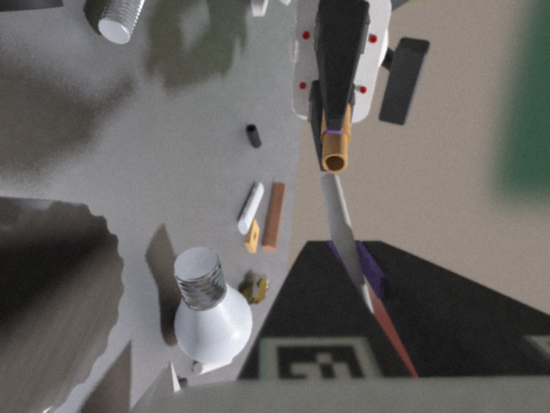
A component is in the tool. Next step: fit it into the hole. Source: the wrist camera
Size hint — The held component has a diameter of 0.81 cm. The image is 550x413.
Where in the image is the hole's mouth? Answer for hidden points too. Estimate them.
(334, 163)
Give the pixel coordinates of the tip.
(329, 179)
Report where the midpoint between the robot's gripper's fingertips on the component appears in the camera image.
(342, 248)
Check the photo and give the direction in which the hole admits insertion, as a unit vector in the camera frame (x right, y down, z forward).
[0.15, -0.71, 0.69]
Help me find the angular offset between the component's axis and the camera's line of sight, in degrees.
42.9°
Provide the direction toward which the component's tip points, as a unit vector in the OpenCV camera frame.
[-0.04, -0.72, 0.69]
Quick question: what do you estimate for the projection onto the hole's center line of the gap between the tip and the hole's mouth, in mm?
11.6 mm
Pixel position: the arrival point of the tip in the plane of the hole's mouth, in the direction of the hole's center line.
(329, 162)
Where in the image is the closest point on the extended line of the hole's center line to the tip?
(333, 180)
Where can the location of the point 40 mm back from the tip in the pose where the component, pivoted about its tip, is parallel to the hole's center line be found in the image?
(324, 252)
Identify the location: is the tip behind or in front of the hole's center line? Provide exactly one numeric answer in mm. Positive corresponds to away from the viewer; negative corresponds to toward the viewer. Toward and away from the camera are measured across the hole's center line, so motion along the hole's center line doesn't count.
-0.4
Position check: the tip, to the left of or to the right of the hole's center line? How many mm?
left, 2.0 mm
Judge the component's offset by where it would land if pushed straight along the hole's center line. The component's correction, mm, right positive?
2.0 mm
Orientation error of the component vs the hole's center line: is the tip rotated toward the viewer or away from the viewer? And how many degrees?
toward, 1.3°
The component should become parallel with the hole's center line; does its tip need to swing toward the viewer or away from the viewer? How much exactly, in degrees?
away, 1.3°
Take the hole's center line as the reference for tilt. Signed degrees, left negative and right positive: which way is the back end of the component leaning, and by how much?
+10.7°
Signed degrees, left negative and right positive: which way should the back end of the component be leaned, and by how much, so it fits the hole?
-10.7°
